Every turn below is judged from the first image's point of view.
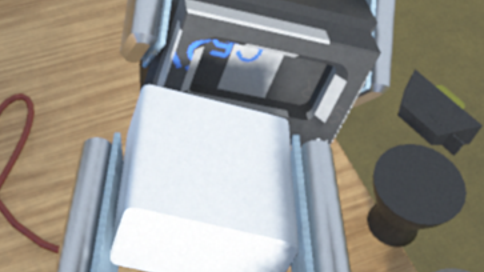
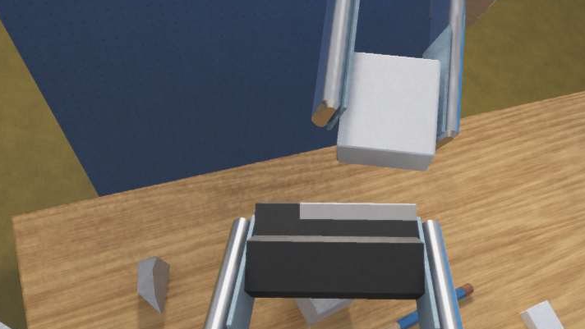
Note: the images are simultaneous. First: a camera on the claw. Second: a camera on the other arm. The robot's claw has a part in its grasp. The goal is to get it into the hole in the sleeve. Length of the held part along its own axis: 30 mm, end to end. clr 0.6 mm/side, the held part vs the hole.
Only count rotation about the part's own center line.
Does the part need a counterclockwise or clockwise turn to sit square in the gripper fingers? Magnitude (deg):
Counterclockwise, 17.3 degrees
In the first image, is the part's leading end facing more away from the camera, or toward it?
Away
